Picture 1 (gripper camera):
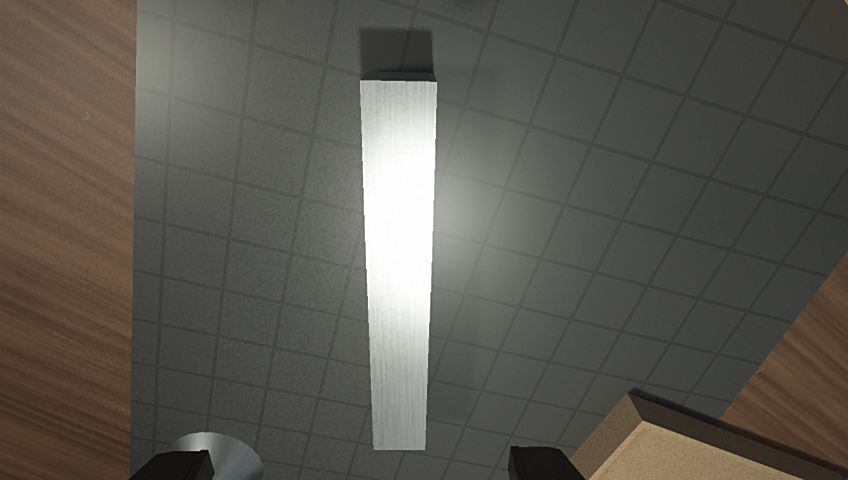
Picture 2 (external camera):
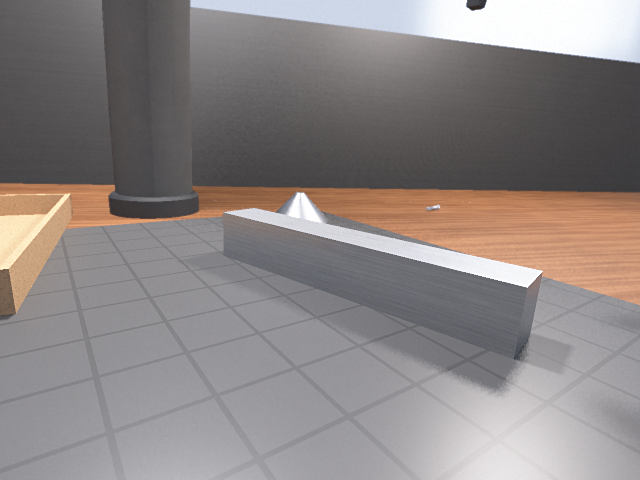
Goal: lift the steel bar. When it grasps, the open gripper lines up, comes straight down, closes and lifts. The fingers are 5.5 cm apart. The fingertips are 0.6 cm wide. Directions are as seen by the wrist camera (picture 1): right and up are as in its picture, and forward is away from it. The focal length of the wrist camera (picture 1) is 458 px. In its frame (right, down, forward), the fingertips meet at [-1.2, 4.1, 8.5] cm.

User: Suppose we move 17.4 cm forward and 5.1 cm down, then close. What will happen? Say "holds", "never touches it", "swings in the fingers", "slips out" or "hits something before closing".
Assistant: swings in the fingers

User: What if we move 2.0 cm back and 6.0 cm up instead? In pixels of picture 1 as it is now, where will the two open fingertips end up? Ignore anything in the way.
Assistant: [145, 104] and [534, 105]
